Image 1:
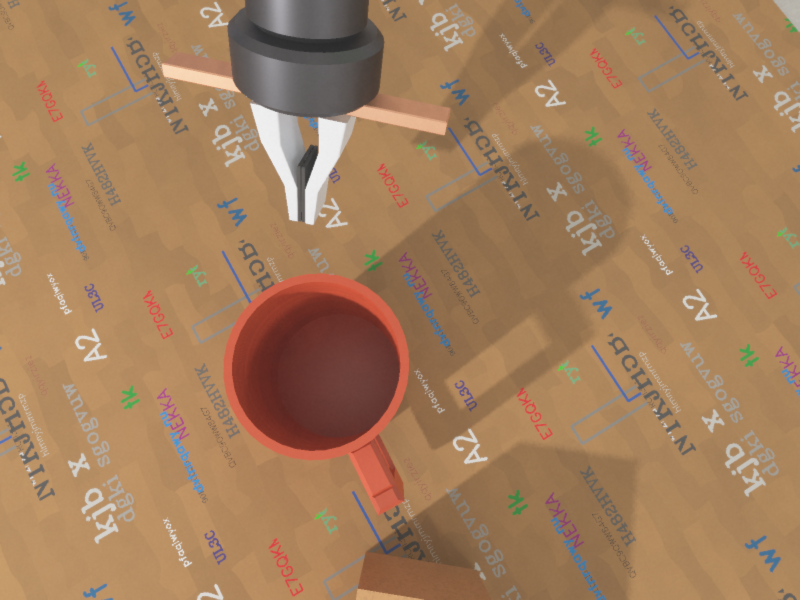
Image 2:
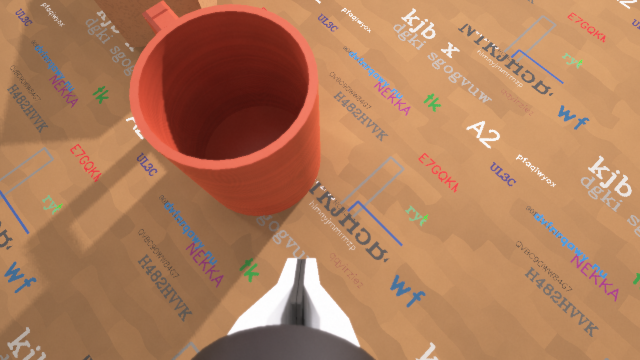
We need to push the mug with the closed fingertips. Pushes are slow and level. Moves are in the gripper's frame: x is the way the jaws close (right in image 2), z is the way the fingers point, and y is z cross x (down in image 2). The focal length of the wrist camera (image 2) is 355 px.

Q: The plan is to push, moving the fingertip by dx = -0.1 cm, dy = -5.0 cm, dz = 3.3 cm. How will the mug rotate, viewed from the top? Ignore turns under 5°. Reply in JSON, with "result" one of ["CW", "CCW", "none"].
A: {"result": "CCW"}

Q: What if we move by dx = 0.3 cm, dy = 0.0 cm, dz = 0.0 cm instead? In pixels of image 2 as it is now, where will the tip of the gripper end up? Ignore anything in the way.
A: (308, 279)

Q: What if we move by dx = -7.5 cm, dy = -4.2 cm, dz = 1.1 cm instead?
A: (128, 180)
